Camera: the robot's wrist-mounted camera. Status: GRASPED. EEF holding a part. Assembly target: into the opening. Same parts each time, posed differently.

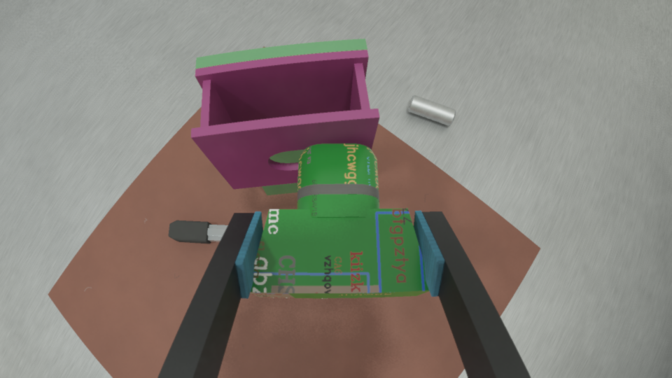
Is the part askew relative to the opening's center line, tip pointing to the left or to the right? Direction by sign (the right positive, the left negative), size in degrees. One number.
+6
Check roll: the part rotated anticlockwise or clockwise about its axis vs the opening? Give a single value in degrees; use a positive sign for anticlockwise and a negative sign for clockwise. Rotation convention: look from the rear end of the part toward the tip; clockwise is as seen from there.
0
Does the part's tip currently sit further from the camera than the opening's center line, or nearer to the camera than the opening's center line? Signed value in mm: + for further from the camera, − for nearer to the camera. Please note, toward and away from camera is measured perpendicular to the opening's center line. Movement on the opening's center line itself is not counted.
-6
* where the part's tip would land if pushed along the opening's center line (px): (337, 150)

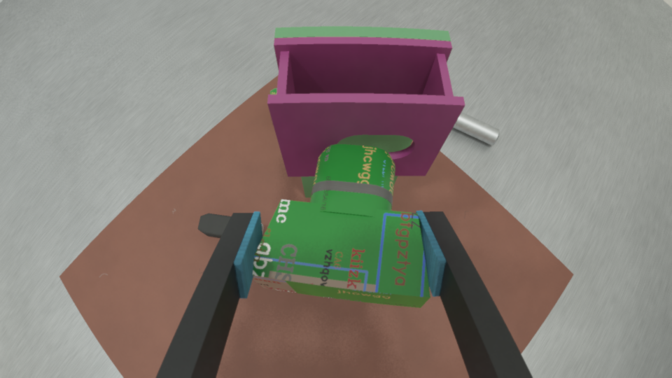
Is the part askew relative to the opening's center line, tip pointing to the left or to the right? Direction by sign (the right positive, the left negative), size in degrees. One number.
+8
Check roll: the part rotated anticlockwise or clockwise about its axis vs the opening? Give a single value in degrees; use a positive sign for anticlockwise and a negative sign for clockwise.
+6
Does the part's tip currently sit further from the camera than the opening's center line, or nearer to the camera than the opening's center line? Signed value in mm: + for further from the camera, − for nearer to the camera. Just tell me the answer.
+3
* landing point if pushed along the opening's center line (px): (357, 152)

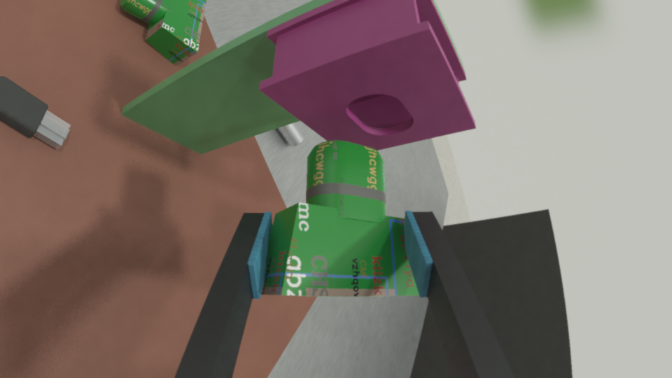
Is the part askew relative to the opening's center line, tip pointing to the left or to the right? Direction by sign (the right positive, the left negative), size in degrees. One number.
0
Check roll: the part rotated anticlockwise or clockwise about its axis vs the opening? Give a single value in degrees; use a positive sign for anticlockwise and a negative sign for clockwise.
+28
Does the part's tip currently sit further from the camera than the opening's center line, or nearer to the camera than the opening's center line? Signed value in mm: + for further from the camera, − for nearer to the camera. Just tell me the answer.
+6
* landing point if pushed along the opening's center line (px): (345, 125)

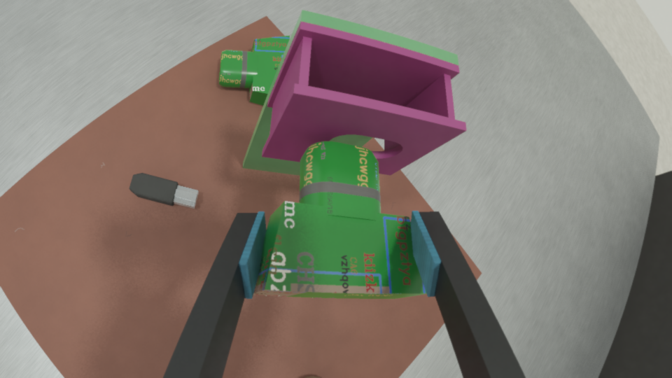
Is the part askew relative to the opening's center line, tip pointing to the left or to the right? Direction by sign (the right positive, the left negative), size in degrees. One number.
-3
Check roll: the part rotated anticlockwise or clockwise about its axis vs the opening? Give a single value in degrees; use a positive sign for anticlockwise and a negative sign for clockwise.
-4
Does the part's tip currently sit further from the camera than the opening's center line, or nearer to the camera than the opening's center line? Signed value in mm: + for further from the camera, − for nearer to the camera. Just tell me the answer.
-4
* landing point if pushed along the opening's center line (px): (339, 143)

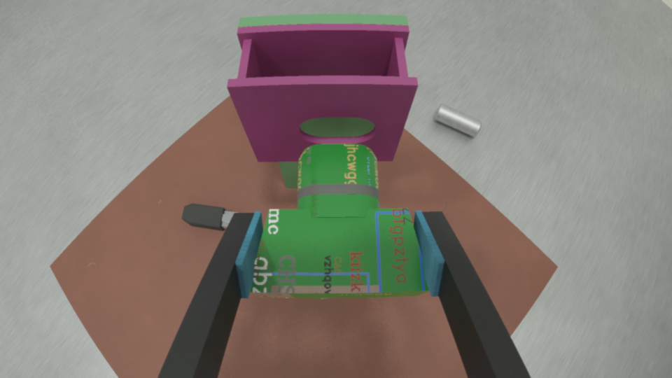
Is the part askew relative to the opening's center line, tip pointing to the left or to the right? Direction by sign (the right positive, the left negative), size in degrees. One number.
0
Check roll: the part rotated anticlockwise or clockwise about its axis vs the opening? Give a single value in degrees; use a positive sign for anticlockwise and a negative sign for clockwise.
0
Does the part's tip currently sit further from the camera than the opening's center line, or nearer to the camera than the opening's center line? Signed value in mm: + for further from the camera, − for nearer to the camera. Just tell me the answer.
0
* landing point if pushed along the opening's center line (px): (337, 131)

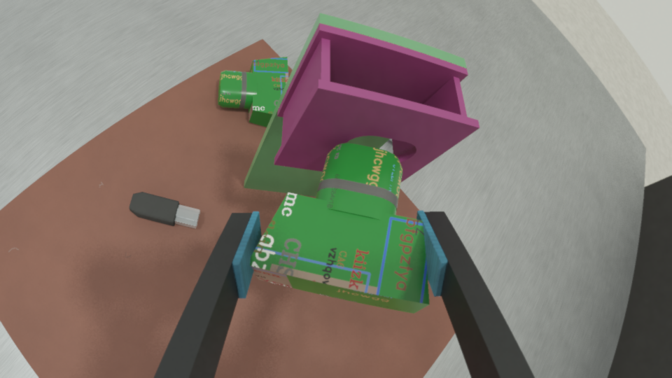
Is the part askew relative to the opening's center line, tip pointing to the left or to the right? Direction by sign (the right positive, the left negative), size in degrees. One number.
+12
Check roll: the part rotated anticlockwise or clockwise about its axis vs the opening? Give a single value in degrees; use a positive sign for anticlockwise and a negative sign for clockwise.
+21
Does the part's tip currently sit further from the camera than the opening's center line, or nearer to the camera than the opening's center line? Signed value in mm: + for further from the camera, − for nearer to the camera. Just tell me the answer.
-3
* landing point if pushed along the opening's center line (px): (365, 148)

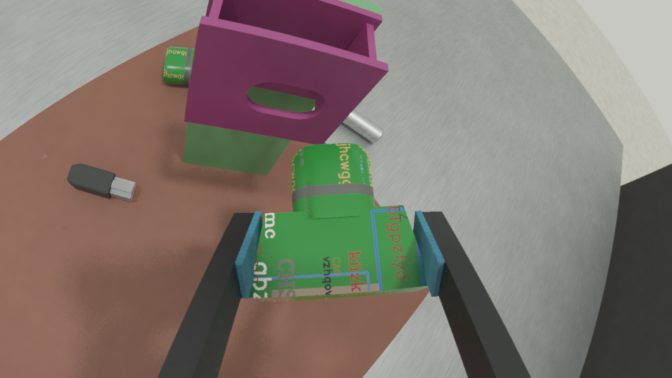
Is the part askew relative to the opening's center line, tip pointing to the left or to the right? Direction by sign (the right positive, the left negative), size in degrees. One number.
-3
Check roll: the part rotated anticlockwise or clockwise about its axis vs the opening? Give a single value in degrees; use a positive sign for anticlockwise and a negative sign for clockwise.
+24
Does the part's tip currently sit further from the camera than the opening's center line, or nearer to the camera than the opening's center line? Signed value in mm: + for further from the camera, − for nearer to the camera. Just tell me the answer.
+10
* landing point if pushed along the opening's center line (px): (329, 117)

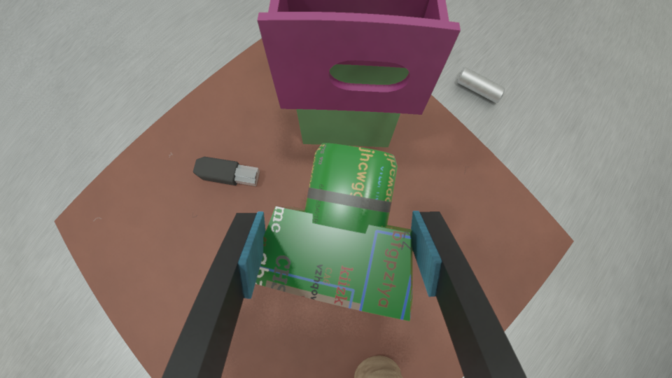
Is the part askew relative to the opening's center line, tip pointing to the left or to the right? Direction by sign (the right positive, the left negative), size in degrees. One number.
+9
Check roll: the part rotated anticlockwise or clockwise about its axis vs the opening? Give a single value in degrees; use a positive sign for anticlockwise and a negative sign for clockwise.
+12
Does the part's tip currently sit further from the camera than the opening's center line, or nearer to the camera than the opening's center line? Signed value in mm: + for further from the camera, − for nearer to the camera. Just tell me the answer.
+5
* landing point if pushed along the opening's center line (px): (359, 84)
